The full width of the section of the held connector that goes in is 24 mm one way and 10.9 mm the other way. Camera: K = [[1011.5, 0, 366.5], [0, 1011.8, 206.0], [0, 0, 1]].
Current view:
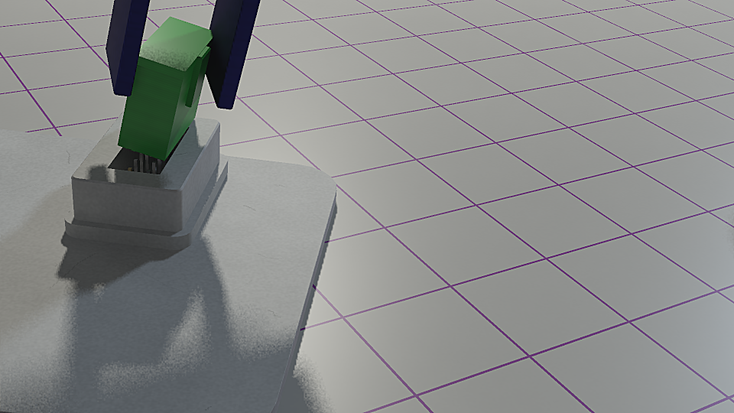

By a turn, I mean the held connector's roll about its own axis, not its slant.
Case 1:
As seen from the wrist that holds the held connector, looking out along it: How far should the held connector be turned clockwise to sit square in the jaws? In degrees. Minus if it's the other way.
-25

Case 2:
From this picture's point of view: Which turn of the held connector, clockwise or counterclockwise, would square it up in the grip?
counterclockwise

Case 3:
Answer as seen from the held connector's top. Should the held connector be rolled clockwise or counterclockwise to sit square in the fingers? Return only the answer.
counterclockwise

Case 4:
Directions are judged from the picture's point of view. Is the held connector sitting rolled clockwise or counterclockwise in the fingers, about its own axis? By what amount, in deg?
clockwise, 25°
